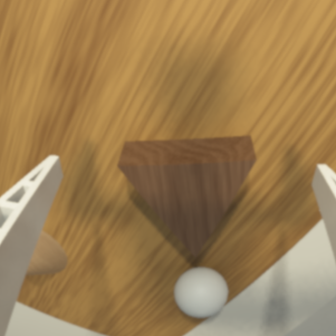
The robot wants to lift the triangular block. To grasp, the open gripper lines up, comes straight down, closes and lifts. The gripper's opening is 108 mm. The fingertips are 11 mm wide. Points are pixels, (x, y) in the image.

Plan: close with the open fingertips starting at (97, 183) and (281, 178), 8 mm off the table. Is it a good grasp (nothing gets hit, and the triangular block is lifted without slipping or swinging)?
Yes.
